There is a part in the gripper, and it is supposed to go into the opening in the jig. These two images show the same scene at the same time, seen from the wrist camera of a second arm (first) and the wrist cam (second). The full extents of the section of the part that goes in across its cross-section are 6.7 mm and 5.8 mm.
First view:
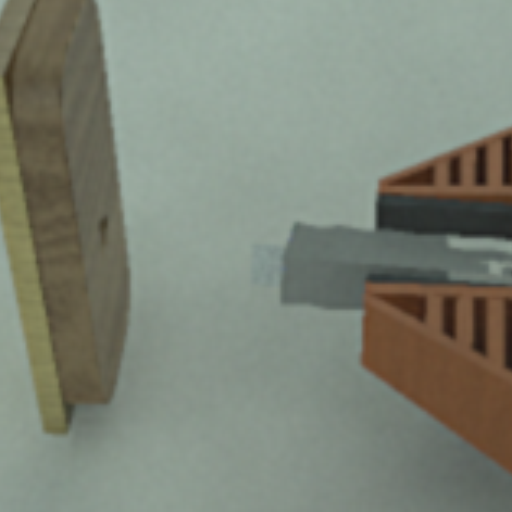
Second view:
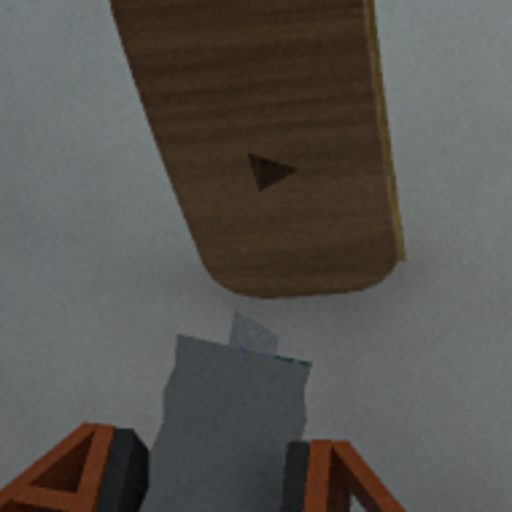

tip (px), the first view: (253, 259)
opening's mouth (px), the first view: (103, 231)
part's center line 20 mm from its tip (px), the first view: (383, 270)
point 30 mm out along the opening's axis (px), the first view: (294, 235)
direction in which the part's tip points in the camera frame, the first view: [-0.98, -0.08, 0.19]
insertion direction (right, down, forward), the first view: [-0.99, -0.02, 0.11]
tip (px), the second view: (247, 328)
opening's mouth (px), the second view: (269, 171)
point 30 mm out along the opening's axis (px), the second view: (257, 357)
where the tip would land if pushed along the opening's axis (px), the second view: (258, 188)
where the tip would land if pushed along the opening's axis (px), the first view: (103, 256)

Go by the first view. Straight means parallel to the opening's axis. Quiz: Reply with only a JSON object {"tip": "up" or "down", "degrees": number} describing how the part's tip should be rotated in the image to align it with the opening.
{"tip": "down", "degrees": 3}

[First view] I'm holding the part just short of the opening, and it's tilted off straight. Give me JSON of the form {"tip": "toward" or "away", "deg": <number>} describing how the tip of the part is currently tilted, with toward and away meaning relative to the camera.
{"tip": "away", "deg": 5}

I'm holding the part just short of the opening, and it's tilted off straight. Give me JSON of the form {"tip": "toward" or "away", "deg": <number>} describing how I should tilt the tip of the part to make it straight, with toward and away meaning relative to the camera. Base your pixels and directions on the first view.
{"tip": "toward", "deg": 5}

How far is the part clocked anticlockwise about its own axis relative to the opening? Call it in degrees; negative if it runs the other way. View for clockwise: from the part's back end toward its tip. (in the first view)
-19

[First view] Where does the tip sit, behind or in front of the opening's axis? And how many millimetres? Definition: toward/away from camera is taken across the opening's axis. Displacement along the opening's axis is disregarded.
0 mm

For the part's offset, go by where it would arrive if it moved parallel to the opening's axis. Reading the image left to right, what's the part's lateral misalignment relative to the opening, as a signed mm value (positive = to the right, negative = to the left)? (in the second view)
-1 mm

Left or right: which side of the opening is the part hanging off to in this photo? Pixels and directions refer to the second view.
left

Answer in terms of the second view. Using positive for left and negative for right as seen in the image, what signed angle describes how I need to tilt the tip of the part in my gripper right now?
6°

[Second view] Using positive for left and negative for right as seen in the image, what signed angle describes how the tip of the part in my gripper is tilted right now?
-6°
